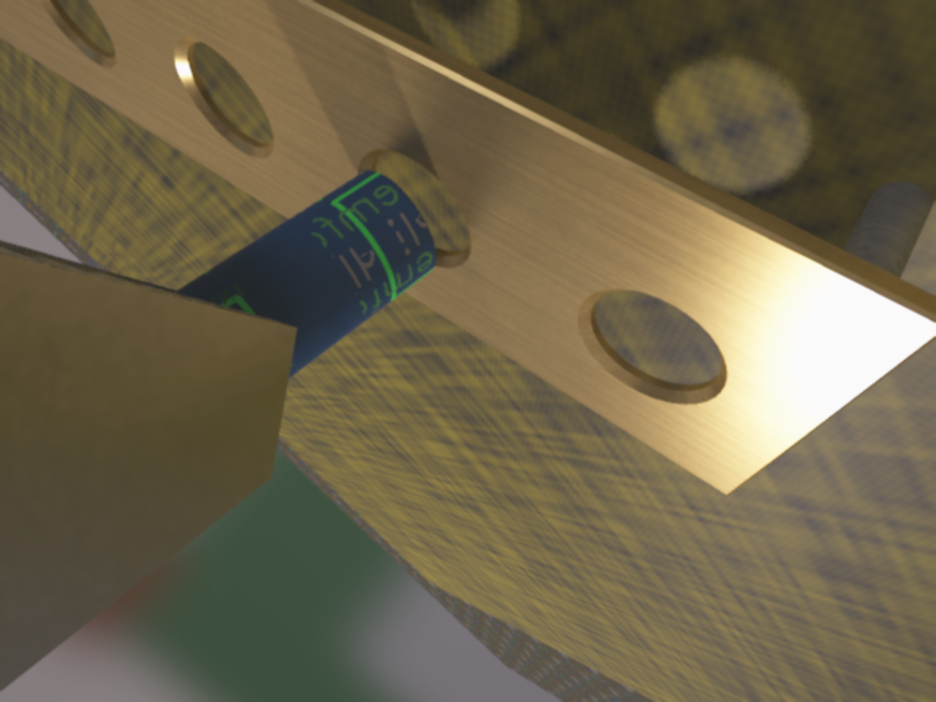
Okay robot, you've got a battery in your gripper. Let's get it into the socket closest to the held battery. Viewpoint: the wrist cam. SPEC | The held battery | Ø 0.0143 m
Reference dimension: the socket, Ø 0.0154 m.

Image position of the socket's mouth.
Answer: (413, 212)

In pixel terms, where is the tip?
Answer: (398, 222)

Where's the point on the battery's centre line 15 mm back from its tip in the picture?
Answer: (298, 291)

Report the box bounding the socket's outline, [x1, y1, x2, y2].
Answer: [364, 158, 463, 261]

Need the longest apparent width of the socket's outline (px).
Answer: 128 px

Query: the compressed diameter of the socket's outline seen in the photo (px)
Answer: 64 px

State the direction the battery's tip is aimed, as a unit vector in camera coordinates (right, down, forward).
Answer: [0.71, -0.60, 0.38]

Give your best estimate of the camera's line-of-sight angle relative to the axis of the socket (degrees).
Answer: 59°

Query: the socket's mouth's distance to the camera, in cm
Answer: 8.1 cm

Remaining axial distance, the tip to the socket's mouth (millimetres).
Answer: 2 mm

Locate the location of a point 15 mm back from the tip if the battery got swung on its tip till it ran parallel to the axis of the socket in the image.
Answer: (314, 303)

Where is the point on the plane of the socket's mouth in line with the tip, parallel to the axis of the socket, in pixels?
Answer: (410, 210)

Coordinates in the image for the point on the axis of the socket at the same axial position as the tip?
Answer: (401, 224)

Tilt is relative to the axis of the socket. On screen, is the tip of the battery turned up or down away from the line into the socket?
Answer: down

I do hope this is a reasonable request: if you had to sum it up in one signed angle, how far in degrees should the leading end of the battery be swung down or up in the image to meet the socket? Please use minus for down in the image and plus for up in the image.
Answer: +8°

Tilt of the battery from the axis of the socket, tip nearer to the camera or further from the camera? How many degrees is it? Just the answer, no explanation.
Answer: nearer, 5°

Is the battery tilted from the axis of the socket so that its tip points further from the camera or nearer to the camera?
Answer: nearer

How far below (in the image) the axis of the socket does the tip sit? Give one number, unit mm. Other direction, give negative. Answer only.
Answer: 0

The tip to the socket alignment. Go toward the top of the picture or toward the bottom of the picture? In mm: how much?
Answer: 0 mm
